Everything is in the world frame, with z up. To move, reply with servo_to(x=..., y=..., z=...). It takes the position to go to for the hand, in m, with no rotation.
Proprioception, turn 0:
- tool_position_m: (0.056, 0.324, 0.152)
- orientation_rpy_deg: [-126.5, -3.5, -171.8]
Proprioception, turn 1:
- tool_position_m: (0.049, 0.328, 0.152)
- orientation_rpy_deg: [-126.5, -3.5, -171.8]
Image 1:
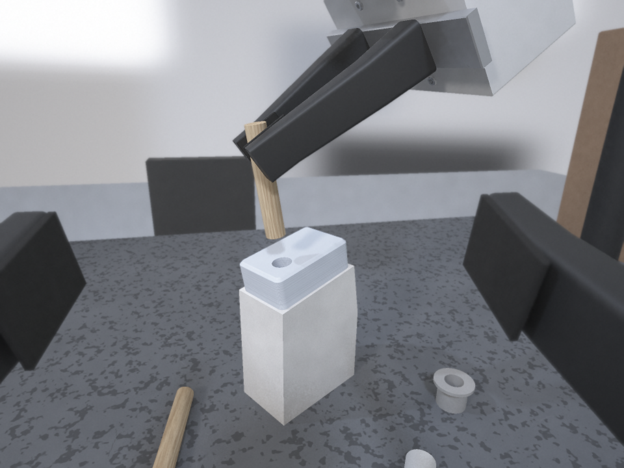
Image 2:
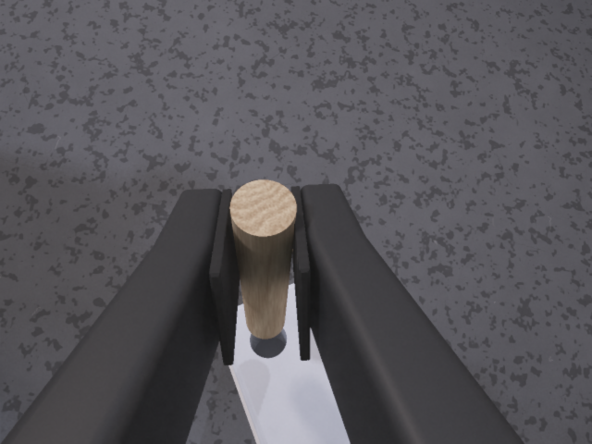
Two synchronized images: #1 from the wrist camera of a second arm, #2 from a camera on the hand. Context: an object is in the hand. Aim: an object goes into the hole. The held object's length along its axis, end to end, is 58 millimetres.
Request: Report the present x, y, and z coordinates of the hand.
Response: (0.049, 0.328, 0.152)

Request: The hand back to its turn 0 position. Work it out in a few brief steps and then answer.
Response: Now at (0.049, 0.328, 0.152)
Move by (0.007, -0.004, 0.000)
x: 0.049 + 0.007 = 0.056
y: 0.328 - 0.004 = 0.324
z: 0.152 + 0.000 = 0.152
=> servo_to(x=0.056, y=0.324, z=0.152)
